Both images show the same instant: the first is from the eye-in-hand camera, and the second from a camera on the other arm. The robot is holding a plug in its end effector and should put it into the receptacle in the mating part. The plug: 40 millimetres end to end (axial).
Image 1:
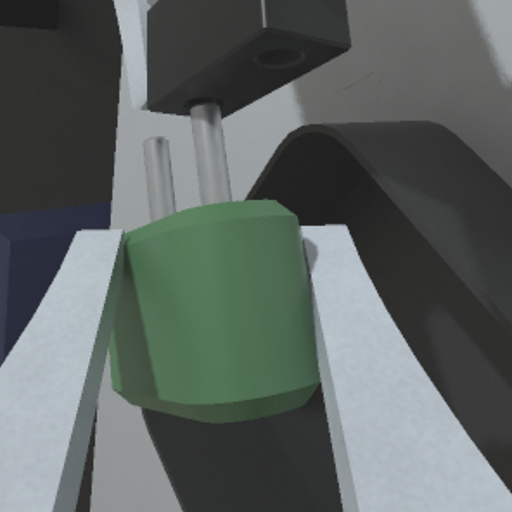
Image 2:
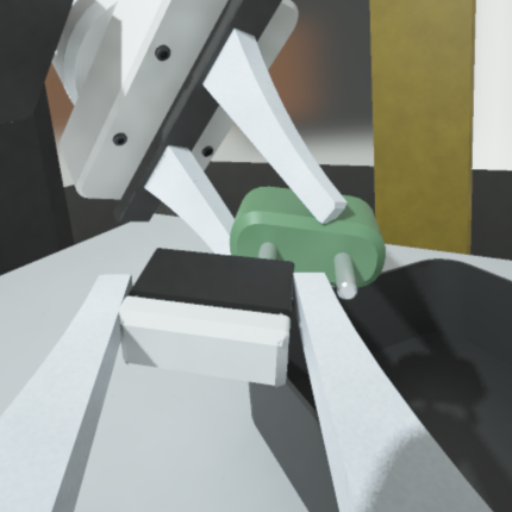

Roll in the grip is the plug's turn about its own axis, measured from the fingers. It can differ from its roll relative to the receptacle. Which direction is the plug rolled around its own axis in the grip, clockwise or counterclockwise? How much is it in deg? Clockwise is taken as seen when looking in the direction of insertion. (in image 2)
28° clockwise
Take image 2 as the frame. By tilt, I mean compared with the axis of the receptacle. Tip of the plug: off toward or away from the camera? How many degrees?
Toward, 5°
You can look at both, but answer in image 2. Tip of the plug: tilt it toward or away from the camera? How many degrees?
Away, 5°
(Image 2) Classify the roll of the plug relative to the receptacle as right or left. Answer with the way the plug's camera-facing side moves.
Right
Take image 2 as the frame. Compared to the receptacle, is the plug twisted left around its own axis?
No
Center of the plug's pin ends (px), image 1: (178, 123)
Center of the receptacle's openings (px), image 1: (238, 83)
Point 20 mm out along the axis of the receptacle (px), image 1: (247, 234)
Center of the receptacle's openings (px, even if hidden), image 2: (223, 277)
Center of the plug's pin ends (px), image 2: (304, 285)
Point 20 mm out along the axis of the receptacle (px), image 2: (237, 234)
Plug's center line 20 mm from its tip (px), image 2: (305, 246)
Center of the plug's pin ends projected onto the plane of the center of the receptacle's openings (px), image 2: (304, 286)
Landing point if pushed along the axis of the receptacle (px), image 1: (177, 121)
